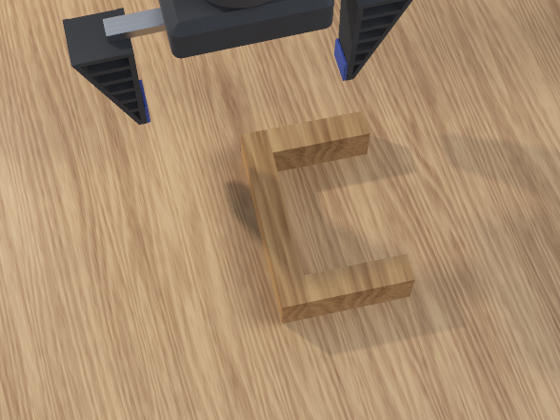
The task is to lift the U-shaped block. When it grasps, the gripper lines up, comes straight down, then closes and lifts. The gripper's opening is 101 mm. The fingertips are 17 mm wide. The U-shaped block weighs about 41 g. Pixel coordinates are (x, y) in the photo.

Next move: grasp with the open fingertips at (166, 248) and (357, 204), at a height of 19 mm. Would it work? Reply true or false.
true
